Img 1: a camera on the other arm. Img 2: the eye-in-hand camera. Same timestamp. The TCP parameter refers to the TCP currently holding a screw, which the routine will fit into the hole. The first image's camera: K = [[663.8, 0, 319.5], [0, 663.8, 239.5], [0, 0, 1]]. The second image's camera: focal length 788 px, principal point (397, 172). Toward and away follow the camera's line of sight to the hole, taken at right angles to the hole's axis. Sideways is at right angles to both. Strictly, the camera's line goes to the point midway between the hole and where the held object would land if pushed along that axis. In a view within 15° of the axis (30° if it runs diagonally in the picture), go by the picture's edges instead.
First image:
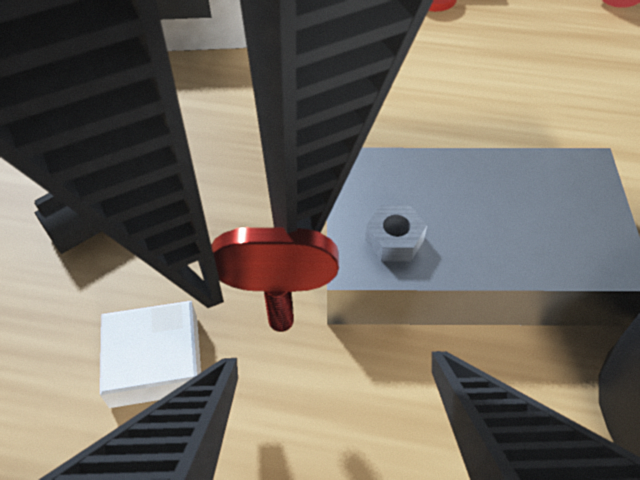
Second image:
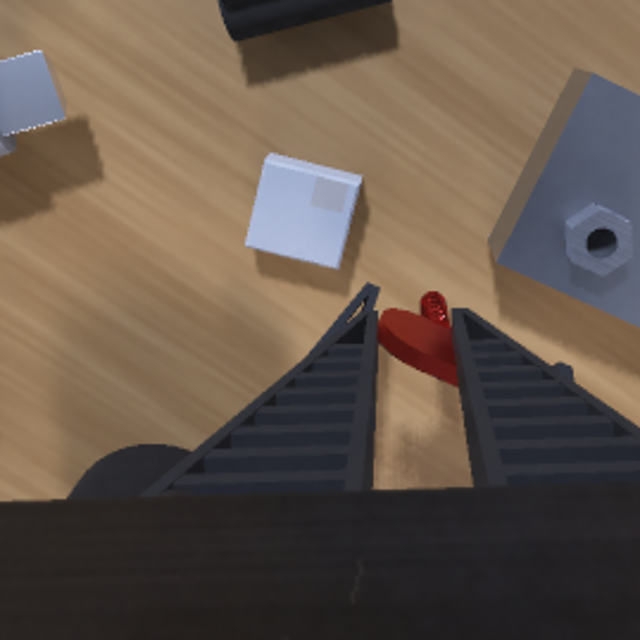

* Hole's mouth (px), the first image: (396, 225)
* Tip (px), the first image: (281, 321)
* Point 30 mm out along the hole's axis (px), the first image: (411, 122)
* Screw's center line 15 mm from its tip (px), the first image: (276, 279)
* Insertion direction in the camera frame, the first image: [0.01, 0.57, 0.82]
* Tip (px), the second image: (432, 303)
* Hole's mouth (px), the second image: (601, 243)
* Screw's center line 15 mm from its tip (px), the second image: (436, 336)
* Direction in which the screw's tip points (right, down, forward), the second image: [0.00, -0.19, 0.98]
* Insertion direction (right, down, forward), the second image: [0.00, -0.19, 0.98]
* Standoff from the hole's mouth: 0.001 m
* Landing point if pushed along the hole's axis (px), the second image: (432, 301)
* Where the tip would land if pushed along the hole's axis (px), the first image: (281, 323)
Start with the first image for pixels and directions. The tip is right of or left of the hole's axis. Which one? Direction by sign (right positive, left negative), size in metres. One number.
-0.022
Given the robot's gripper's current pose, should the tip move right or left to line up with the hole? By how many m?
0.022 m right
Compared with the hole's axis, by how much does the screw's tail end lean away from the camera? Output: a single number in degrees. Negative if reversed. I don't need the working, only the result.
0
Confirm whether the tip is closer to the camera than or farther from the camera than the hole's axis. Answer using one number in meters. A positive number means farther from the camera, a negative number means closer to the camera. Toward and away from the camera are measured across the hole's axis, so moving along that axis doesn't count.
-0.024
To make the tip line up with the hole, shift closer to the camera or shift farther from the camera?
Farther
